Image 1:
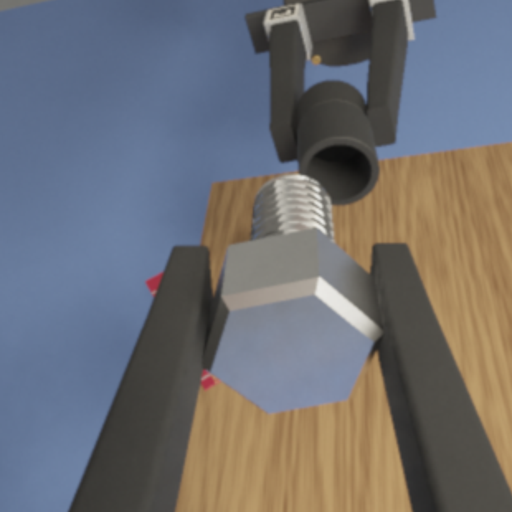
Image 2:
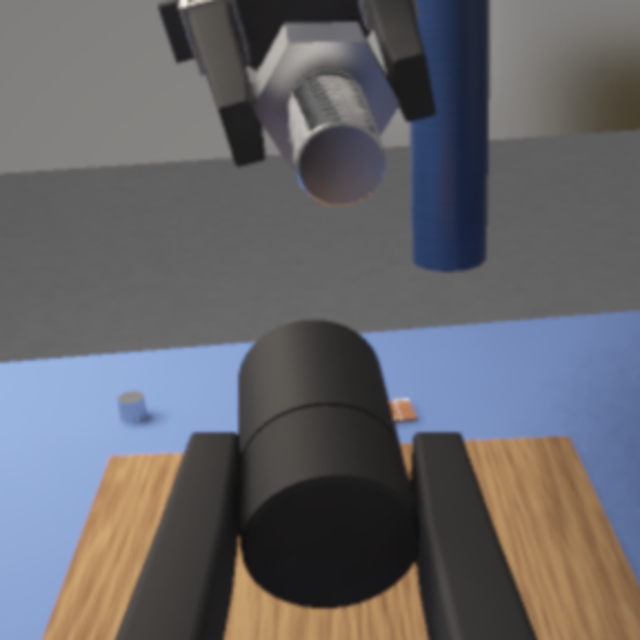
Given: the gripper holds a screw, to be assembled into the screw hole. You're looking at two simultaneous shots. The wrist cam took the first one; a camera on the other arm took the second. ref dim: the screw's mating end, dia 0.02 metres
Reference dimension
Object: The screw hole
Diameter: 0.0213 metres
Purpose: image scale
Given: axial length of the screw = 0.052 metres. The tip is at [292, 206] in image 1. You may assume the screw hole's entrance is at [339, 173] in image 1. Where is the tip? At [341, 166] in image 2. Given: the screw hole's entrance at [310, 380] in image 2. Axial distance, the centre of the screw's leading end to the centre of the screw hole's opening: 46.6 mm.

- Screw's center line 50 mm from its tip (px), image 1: [291, 348]
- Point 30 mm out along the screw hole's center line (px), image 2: [299, 299]
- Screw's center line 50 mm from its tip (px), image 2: [321, 85]
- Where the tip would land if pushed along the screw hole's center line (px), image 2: [369, 267]
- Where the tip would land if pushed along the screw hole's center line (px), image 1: [290, 119]
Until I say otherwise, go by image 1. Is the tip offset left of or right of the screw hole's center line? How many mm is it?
Left, 13.8 mm
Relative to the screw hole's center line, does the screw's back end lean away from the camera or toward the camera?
Toward
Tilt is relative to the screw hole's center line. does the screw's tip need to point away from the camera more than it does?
no
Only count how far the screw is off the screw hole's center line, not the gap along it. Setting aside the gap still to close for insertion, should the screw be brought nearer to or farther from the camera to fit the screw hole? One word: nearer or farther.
farther
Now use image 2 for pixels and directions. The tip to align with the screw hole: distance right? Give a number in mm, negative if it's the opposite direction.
-14.0
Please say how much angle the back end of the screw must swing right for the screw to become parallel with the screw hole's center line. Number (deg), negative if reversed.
0
